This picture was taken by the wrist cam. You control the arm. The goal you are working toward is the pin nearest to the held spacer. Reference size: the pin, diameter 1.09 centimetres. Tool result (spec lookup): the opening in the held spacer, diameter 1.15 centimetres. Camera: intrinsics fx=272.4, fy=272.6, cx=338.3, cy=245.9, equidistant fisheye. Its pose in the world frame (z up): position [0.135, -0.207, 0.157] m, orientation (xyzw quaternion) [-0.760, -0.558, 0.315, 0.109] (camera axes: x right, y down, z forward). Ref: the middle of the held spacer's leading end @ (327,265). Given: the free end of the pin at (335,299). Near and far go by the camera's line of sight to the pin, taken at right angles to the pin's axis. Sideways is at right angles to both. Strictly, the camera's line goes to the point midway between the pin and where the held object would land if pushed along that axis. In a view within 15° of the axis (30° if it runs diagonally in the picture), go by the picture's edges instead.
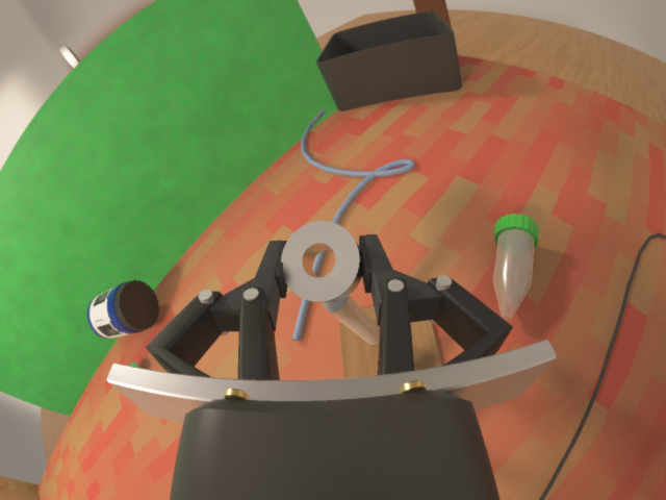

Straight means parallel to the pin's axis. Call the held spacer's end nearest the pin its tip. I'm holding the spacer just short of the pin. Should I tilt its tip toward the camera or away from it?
Toward the camera.

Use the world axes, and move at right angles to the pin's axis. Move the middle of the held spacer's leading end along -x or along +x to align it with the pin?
+x

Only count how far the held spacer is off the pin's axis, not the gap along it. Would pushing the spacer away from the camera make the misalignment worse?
Yes

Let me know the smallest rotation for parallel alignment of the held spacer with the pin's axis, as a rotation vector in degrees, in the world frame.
[3, -21, 0]

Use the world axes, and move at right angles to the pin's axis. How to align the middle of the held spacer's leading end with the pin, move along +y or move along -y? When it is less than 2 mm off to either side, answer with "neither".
-y

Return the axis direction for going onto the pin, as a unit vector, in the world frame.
[0.00, 0.00, -1.00]
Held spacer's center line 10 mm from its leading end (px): (319,260)
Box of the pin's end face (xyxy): [322, 286, 348, 312]
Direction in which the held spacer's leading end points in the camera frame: [0.22, 0.22, 0.95]
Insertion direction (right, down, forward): [0.36, 0.52, 0.78]
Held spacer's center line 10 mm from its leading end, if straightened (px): (315,251)
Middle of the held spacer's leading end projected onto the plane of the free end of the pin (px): (339,280)
